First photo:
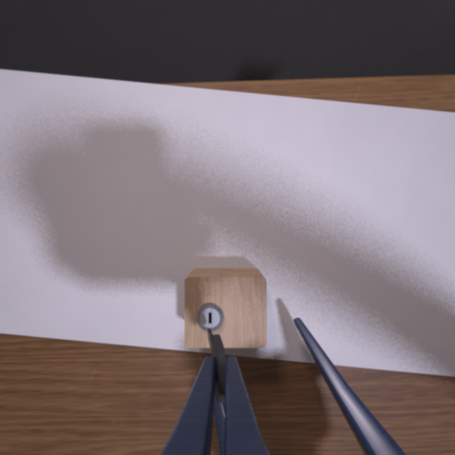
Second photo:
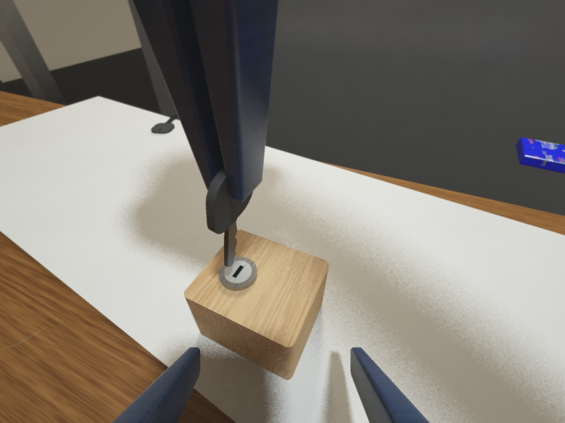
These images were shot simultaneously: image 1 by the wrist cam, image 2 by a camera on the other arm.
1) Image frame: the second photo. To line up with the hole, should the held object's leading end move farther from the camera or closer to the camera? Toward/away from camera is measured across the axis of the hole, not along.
Farther
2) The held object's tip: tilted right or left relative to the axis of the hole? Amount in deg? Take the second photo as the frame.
7° left
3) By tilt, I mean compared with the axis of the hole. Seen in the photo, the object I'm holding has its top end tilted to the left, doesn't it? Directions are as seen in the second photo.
No
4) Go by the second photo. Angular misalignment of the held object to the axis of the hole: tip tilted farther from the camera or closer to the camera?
Farther
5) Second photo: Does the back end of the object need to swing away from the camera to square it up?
Yes
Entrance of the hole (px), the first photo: [210, 317]
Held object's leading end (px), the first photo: [208, 330]
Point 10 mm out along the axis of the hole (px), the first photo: [209, 323]
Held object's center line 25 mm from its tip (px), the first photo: [213, 349]
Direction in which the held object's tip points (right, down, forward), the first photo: [-0.18, 0.00, 0.98]
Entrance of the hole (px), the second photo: [238, 271]
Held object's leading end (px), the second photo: [230, 264]
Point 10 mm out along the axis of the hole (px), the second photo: [235, 258]
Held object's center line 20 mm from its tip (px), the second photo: [231, 235]
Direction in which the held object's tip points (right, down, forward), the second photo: [-0.16, 0.69, 0.71]
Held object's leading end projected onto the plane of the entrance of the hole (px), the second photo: [233, 277]
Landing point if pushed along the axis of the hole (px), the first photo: [209, 323]
